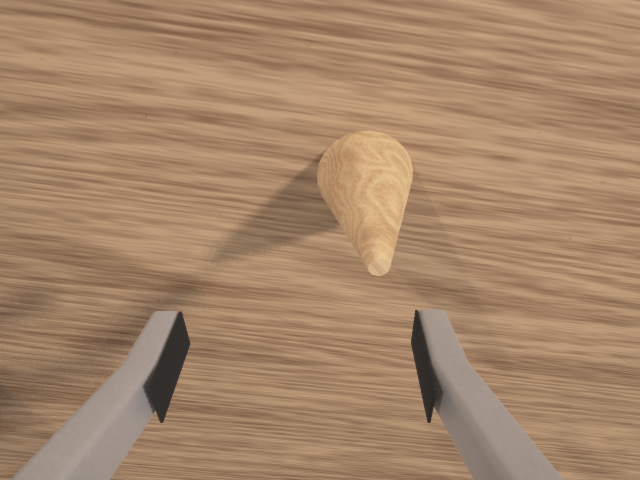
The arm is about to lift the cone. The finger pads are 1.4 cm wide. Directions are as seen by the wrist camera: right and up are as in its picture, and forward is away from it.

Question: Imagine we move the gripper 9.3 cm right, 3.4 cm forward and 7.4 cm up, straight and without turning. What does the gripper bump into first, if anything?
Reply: Nothing

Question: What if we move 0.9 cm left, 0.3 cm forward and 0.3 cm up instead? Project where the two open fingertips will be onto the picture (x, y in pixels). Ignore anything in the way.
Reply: (159, 316) and (380, 314)

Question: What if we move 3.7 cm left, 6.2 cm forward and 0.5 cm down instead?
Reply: (146, 310) and (298, 309)

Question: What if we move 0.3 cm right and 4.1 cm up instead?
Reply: (196, 190) and (422, 187)

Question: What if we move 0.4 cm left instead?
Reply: (172, 327) and (398, 326)

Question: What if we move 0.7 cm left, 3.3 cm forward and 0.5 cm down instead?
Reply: (195, 324) and (375, 323)

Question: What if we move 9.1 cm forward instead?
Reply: (241, 291) and (374, 290)

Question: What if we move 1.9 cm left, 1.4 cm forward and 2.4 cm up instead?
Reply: (142, 247) and (346, 245)
